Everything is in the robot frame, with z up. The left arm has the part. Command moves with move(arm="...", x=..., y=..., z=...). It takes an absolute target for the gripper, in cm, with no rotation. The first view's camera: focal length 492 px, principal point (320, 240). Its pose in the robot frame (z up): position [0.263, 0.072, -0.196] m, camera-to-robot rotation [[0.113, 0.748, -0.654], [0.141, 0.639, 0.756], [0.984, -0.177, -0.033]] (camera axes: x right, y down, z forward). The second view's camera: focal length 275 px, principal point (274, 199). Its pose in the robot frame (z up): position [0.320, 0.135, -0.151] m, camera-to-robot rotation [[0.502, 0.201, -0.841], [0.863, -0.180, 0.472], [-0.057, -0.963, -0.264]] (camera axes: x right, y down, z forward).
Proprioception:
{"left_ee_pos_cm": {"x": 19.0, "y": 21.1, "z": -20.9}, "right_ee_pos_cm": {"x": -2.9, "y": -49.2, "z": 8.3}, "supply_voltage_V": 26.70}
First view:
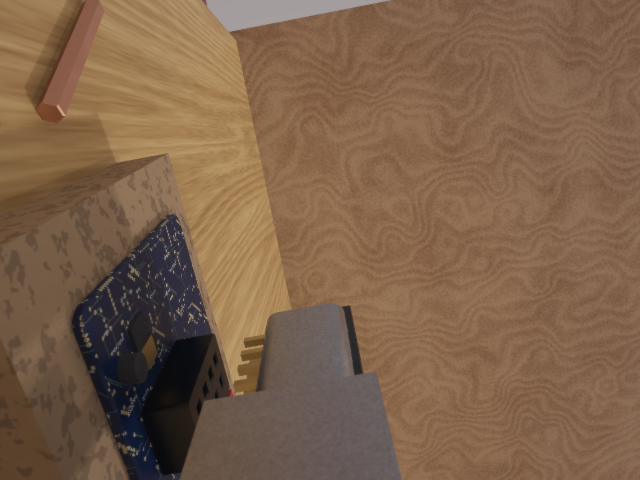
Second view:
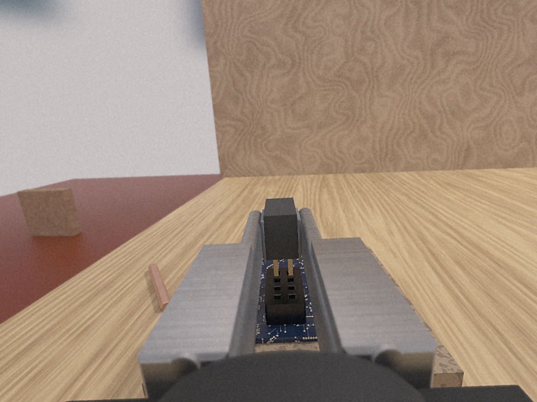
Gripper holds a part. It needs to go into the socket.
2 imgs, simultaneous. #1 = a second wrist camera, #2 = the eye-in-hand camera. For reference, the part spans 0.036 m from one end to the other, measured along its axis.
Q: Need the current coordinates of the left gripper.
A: {"x": 19.0, "y": 21.1, "z": -20.9}

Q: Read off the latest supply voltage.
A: 26.70 V

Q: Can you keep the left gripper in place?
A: move(arm="left", x=19.0, y=21.1, z=-20.9)

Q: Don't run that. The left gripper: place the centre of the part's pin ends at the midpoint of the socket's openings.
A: move(arm="left", x=19.7, y=20.7, z=-21.7)
